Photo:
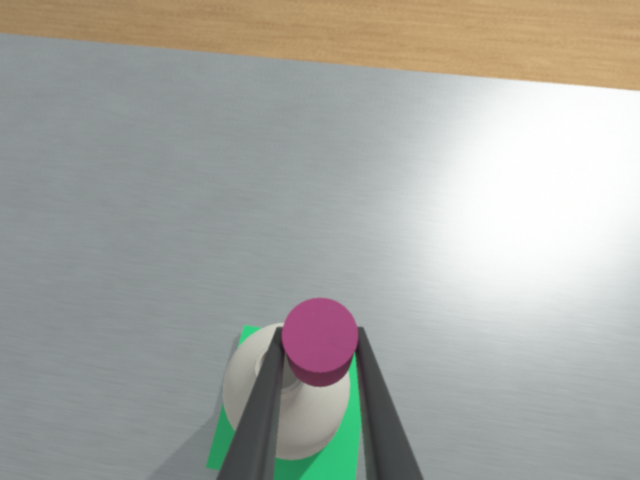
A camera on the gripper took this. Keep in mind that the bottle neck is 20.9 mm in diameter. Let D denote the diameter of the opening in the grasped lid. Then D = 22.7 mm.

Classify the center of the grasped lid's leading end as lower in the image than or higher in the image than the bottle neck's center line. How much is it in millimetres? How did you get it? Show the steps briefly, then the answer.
Lower end at x=320, y=353, bottle neck at x=280, y=366
Gap along the axis ≈ 8.4 mm
Pushed straight on, it lands at x=320, y=358
Its miss has a component of 8.1 px up in the image
Scale that way ≈ 2.52 px/mm
Offset = 8.1 / 2.52 = 3.2 mm
=> higher, 3.2 mm
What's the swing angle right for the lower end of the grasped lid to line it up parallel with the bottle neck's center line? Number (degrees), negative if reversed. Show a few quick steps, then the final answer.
Lower end at x=320, y=353
20 mm back along its center line: x=320, y=337
If it were straight, that would be at x=320, y=337
The difference has a component of 0.0 px left
At about 2.9 px/mm, that's 0.0 / 2.9 = 0.0 mm
Its back end leans asin(0.0 / 20) = 0° that way
=> 0
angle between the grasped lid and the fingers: 60°
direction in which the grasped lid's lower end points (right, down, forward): [0.00, 0.51, 0.86]
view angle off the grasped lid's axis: 15°
